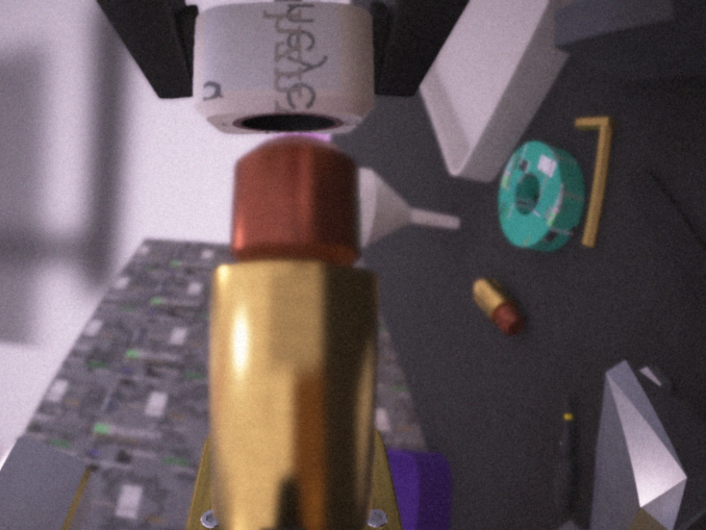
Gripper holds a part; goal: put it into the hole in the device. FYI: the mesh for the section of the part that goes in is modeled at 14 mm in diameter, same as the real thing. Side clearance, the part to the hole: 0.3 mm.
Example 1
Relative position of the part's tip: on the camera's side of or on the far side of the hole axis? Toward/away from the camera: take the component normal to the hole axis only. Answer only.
camera's side

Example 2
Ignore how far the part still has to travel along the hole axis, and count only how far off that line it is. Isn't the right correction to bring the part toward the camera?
No

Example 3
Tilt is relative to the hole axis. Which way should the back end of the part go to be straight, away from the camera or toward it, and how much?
Away from the camera, 19 degrees.

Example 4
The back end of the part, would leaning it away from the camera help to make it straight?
Yes

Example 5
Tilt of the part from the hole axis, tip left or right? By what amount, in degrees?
right, 1 deg

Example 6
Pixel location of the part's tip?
(296, 154)

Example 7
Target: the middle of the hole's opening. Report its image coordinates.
(288, 123)

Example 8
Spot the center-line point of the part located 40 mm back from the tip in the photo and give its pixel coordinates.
(291, 511)

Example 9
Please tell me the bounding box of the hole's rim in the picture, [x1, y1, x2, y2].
[240, 114, 335, 130]

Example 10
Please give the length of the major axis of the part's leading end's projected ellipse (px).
87 px

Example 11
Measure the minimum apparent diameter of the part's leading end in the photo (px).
36 px

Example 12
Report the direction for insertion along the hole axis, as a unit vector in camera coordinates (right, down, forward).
[0.00, -0.96, -0.28]

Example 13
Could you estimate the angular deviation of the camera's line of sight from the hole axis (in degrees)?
80 deg

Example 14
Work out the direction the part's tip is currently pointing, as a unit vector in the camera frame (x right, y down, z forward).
[0.02, -1.00, 0.05]

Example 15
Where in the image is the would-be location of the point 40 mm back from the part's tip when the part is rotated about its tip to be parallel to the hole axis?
(296, 458)

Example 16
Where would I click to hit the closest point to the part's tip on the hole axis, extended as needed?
(288, 165)

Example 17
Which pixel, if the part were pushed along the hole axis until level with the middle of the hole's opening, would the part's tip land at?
(296, 97)
